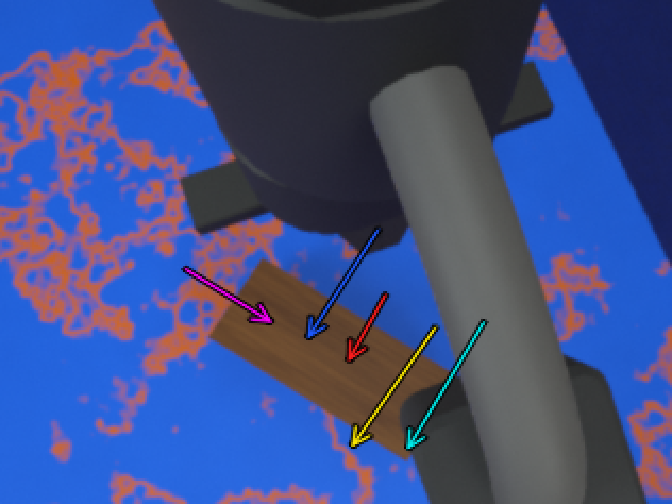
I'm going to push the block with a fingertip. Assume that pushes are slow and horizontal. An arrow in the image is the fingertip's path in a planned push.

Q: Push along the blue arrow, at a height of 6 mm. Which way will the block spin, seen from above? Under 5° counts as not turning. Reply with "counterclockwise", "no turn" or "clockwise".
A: counterclockwise
